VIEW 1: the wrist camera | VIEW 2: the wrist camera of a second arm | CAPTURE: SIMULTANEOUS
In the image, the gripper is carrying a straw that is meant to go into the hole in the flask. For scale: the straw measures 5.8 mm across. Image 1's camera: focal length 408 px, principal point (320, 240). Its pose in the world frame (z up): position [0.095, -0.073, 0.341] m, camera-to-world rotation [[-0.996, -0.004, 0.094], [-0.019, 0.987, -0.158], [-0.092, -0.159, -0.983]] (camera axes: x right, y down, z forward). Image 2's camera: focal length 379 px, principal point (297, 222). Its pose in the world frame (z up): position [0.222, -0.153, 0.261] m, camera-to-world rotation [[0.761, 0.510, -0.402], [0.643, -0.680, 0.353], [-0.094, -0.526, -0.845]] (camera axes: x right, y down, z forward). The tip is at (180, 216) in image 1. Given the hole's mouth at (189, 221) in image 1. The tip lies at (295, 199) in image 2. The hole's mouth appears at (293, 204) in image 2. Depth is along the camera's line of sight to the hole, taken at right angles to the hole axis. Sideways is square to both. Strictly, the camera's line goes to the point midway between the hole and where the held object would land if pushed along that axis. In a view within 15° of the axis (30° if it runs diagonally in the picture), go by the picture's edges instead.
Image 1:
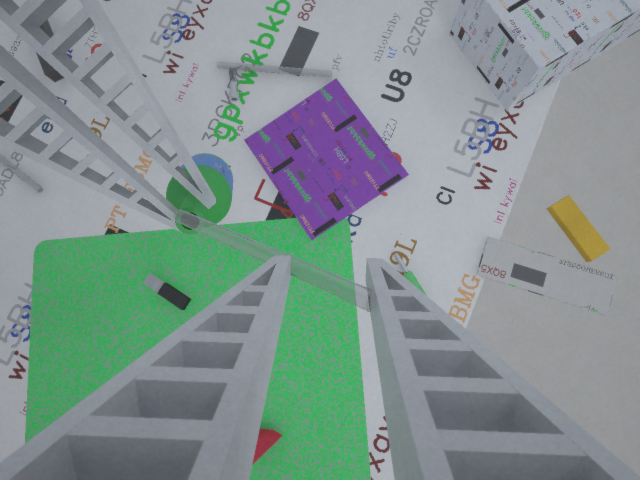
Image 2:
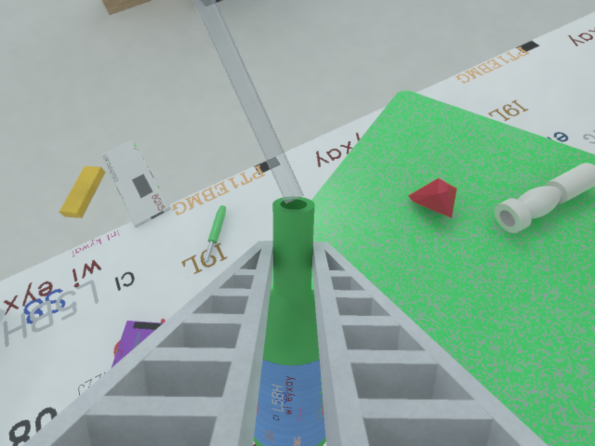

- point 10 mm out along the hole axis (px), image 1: (187, 227)
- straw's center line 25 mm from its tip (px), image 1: (209, 229)
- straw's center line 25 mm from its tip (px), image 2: (258, 120)
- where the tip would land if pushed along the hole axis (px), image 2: (294, 210)
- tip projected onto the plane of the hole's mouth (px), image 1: (181, 213)
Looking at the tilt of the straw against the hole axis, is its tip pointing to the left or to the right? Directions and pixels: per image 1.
left
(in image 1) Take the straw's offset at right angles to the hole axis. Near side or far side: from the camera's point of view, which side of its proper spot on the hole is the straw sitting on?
Near side
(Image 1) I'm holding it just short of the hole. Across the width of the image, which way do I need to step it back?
To the right.
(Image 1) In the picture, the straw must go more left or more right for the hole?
More right
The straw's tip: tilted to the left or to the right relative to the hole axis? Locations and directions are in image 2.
right
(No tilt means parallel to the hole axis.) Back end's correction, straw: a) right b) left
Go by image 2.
a
